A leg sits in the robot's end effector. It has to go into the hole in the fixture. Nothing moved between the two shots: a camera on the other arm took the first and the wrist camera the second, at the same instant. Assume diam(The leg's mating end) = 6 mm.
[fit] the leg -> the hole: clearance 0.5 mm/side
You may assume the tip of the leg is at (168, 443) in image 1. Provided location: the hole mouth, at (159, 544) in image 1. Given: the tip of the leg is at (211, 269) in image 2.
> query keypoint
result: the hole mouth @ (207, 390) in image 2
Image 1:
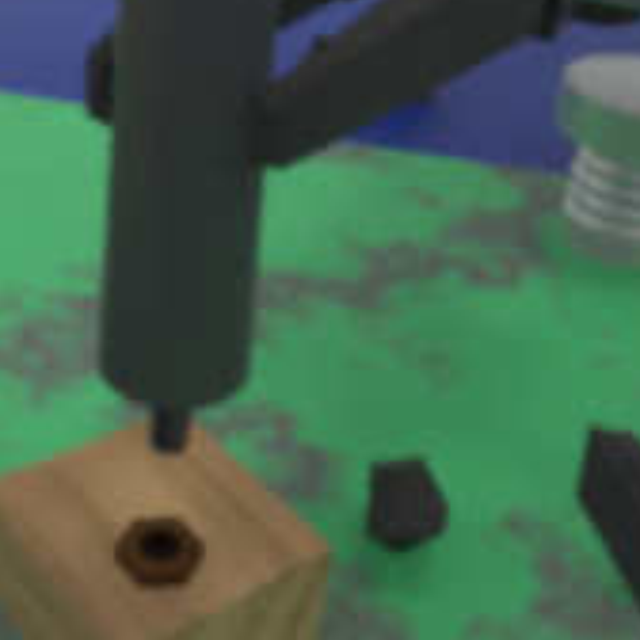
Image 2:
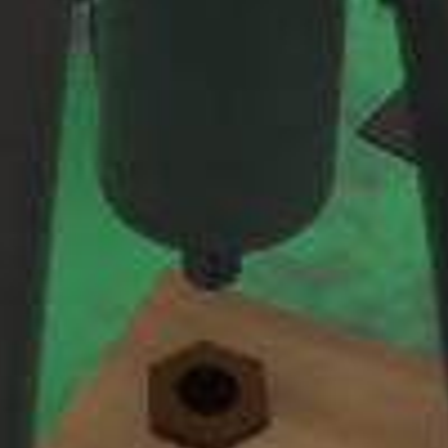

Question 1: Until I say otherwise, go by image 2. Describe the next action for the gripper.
It's lined up and straight, so slide it straight in.
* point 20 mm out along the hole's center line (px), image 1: (166, 446)
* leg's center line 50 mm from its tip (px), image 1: (189, 127)
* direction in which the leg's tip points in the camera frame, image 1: [-0.05, 0.83, 0.55]
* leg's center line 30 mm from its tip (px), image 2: (222, 41)
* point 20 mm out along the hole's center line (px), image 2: (214, 274)
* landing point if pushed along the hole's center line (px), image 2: (204, 390)
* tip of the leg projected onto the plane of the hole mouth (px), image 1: (161, 545)
